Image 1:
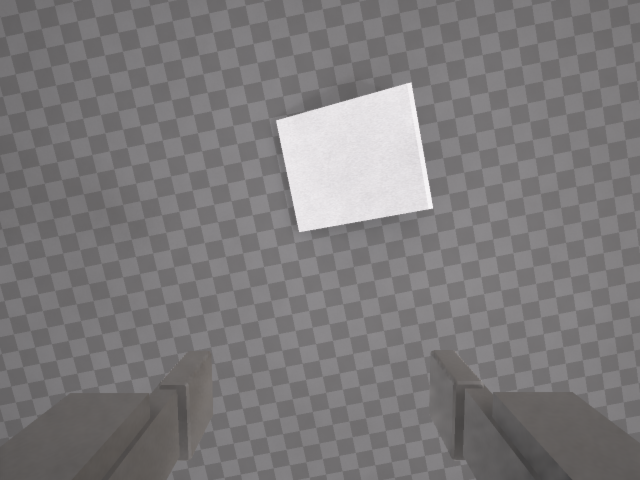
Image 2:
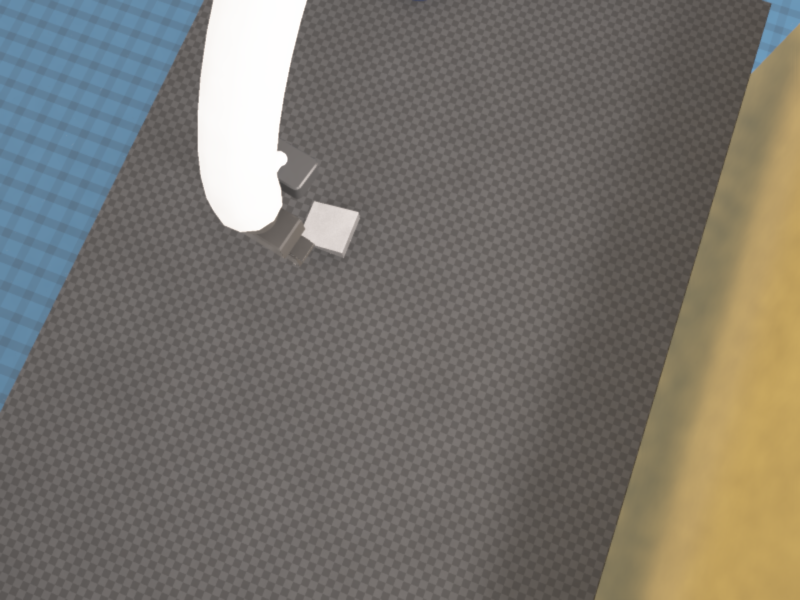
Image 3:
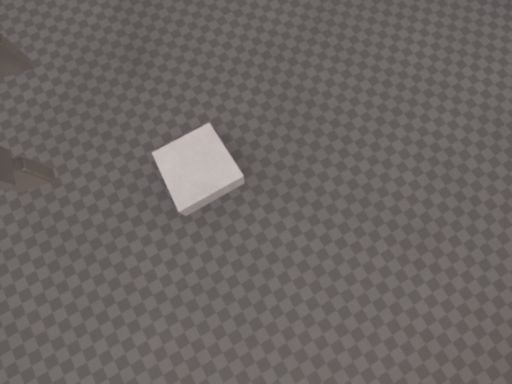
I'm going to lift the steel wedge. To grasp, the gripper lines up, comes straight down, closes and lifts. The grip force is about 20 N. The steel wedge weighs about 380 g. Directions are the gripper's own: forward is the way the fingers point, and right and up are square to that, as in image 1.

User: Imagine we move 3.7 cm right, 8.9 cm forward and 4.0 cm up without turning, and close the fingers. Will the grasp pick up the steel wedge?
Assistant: No

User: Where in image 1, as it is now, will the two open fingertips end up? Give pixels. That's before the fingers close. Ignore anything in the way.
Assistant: (336, 219) and (457, 219)

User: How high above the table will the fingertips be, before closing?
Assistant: 1.5 cm

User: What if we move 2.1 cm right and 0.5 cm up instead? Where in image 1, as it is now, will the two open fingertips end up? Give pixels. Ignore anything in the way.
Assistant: (290, 366) and (508, 366)

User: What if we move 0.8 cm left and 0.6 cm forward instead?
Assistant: (188, 373) and (394, 372)
